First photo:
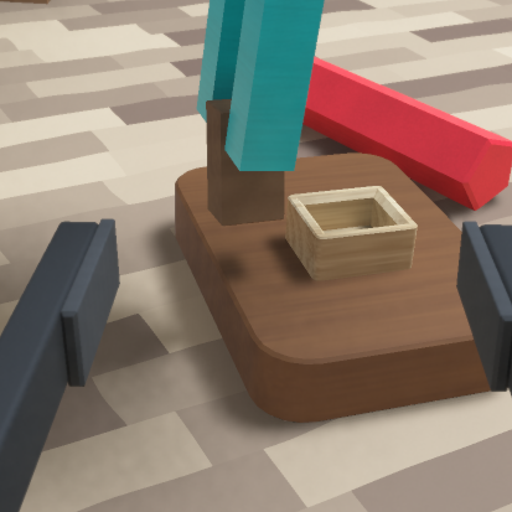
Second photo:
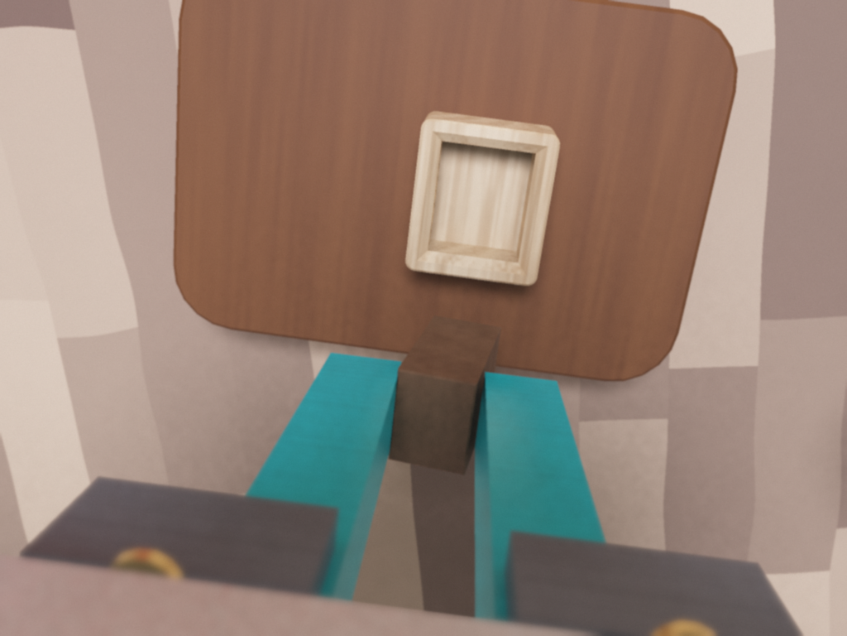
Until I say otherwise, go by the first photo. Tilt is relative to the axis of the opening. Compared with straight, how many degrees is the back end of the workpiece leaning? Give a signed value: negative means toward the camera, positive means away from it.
+8°
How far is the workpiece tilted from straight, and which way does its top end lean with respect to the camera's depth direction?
8 degrees, top end away from the camera
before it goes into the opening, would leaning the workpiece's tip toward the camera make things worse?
yes
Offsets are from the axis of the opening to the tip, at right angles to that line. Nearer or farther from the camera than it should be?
nearer
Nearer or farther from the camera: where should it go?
farther
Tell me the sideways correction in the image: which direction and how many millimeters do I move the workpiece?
Right, 24.6 mm
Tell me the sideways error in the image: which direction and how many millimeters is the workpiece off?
Left, 24.6 mm
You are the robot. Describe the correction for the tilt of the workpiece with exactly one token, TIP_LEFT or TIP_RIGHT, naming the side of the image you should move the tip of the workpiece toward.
TIP_LEFT
